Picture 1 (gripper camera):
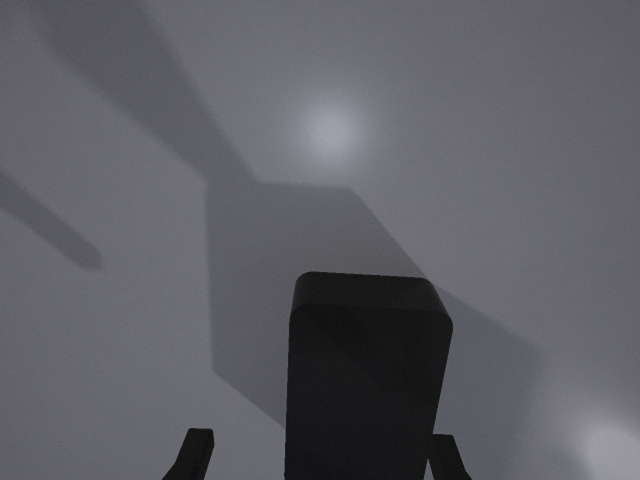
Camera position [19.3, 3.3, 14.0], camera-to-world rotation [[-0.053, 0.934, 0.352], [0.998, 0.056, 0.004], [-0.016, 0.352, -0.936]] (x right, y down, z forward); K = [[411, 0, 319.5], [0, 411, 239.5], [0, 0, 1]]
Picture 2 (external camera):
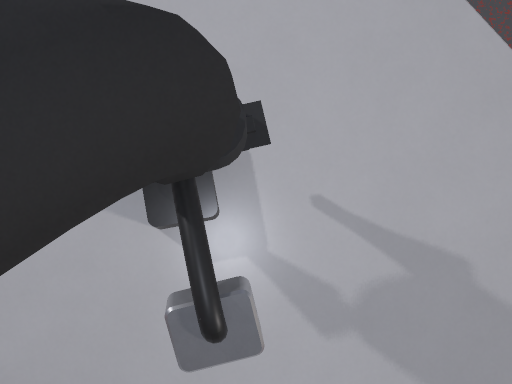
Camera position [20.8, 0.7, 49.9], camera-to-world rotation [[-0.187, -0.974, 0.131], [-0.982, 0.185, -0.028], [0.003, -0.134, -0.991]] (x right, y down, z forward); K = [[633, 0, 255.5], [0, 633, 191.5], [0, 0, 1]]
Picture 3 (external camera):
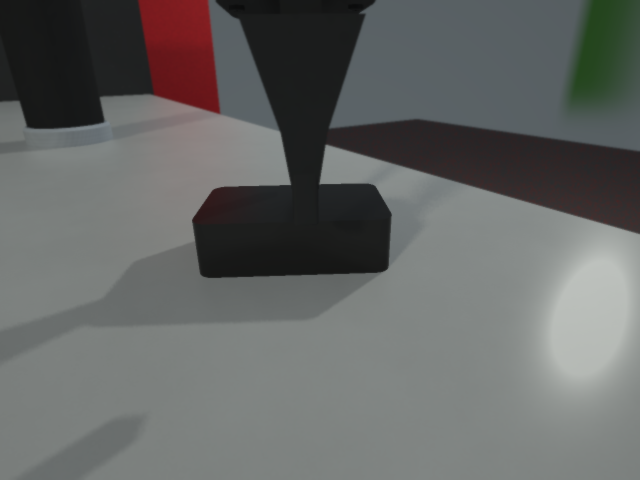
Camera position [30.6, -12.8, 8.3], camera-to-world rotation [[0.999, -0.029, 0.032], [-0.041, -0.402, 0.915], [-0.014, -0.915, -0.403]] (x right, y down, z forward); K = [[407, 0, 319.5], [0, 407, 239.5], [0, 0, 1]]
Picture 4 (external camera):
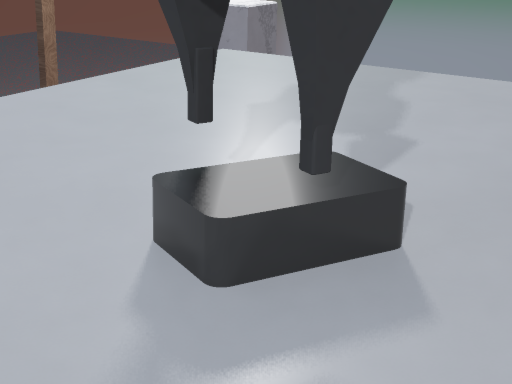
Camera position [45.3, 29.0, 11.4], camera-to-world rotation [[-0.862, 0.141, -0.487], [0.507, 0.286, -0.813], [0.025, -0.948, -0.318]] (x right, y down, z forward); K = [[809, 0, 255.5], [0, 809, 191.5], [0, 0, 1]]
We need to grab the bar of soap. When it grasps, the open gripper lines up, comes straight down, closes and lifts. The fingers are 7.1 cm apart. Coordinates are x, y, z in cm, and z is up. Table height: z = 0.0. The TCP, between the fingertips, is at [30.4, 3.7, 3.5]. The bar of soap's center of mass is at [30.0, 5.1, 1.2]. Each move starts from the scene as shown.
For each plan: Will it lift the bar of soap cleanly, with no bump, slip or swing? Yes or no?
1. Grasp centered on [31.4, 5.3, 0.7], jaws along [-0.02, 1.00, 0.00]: Yes
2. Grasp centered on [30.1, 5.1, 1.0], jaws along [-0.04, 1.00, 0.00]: Yes
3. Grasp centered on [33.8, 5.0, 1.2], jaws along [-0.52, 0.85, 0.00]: No
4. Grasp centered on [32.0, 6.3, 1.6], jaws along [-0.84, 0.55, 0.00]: No
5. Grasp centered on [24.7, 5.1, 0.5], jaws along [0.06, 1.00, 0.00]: No
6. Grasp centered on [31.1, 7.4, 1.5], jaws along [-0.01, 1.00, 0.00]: No
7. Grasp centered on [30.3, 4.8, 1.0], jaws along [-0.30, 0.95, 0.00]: Yes
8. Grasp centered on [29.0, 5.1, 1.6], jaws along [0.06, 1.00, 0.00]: Yes
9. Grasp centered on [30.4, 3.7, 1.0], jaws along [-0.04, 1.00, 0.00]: No
